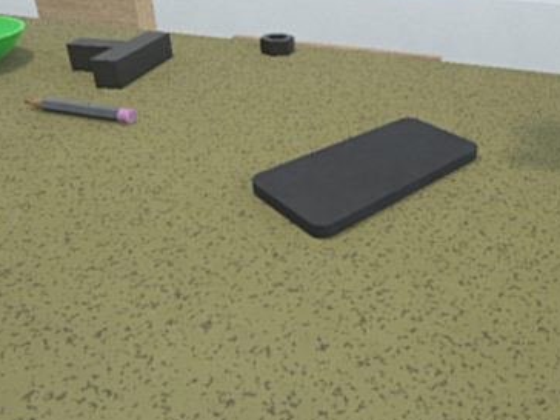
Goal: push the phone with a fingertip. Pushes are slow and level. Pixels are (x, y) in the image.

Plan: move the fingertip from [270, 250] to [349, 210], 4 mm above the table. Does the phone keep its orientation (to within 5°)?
No.
